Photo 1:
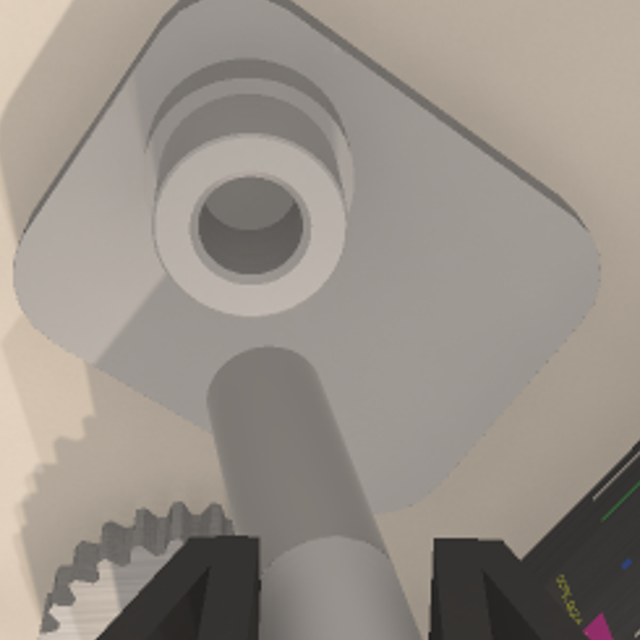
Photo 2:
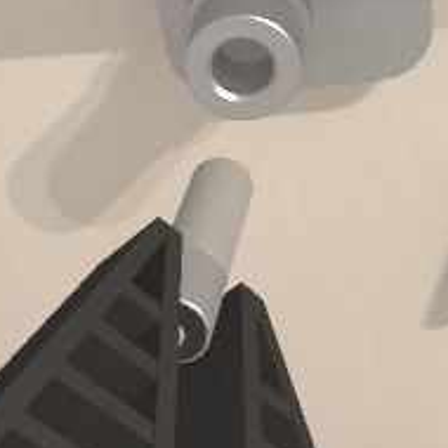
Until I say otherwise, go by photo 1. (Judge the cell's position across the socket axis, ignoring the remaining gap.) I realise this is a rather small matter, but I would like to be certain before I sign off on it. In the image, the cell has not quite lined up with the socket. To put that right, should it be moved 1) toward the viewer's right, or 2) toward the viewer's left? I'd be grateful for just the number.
2
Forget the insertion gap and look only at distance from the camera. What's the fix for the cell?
Move it away from the camera.
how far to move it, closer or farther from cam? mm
farther, 0.6 mm
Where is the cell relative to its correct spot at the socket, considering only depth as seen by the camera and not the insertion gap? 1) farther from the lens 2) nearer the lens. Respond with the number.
2
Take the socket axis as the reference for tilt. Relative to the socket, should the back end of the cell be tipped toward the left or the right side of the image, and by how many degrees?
Toward the left side, 7.0 degrees
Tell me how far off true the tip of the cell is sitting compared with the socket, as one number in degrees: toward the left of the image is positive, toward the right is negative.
7.0°
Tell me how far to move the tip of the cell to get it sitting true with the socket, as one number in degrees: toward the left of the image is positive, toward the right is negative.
-7.0°
